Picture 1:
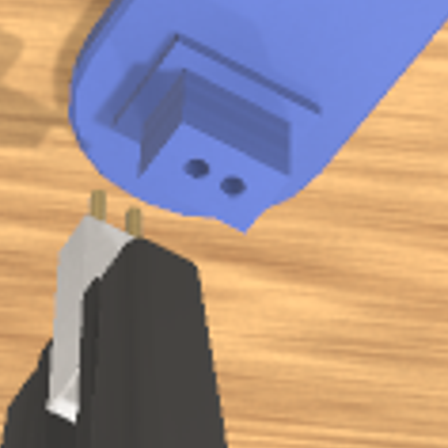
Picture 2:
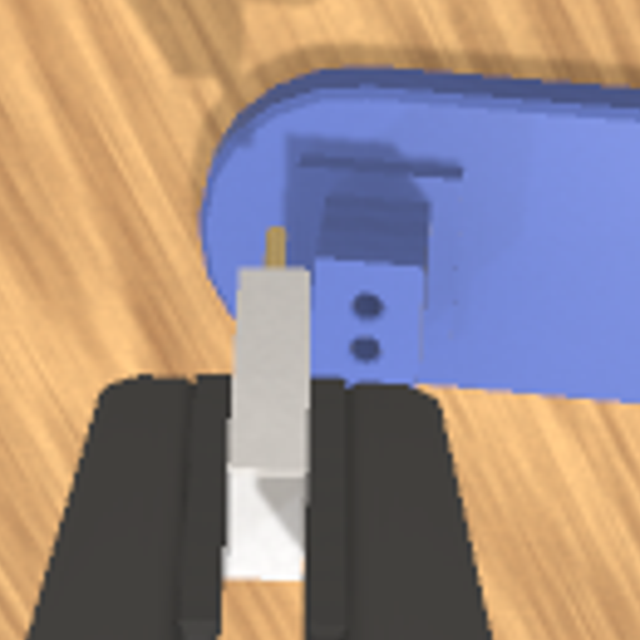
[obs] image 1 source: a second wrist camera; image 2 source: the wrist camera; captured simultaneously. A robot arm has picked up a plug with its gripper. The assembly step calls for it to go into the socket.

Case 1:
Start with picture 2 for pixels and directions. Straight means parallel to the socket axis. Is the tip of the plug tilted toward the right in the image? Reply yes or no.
no
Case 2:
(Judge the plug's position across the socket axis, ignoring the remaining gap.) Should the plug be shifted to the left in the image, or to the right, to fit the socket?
It should be shifted to the right.
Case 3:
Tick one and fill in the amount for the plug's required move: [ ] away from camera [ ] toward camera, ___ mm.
Away from camera, 5.3 mm
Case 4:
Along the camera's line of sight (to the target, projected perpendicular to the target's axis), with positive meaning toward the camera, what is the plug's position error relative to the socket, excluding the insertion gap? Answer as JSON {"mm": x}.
{"mm": 5.3}
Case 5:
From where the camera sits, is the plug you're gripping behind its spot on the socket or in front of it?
In front
